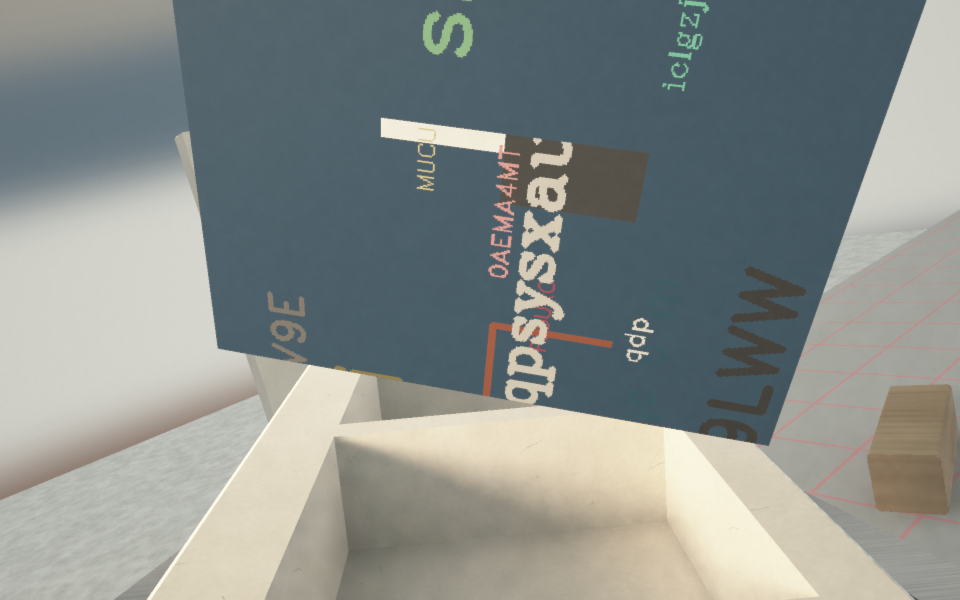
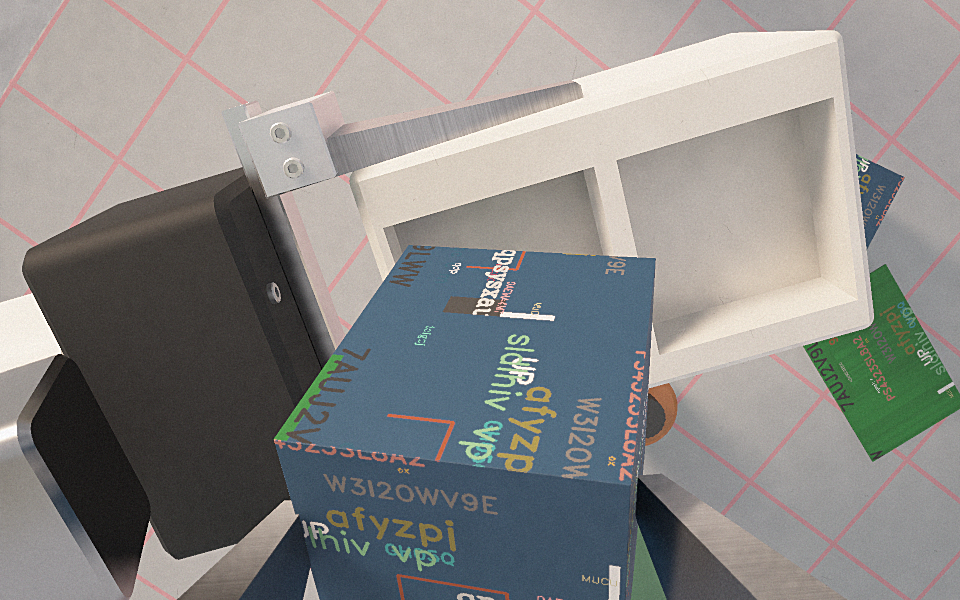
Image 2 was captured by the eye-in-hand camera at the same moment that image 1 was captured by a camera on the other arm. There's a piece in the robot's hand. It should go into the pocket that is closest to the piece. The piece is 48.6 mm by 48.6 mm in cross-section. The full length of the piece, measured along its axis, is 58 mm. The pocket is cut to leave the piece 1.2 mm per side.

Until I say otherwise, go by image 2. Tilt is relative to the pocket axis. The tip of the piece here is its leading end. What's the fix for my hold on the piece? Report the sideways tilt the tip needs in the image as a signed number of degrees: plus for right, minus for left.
-20.0°
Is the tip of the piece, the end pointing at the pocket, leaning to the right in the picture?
Yes
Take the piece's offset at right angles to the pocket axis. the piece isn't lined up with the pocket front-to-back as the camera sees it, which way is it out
back, away from the camera
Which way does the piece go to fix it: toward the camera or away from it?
Toward the camera, 3.2 mm.
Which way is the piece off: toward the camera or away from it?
Away from the camera, 3.2 mm.
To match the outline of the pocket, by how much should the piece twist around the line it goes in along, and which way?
Anticlockwise, 12.9°.
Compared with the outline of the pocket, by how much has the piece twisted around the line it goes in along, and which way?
Clockwise, 12.9°.
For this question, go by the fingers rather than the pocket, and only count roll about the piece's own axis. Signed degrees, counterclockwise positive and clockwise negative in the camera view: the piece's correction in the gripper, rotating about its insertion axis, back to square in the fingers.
-2.0°
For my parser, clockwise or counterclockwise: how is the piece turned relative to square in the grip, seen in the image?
counterclockwise
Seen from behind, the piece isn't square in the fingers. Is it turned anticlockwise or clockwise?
anticlockwise
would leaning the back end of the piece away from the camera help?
no
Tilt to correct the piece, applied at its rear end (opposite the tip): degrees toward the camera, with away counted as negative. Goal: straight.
8.4°
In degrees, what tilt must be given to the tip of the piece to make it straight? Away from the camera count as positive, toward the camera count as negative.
+8.4°
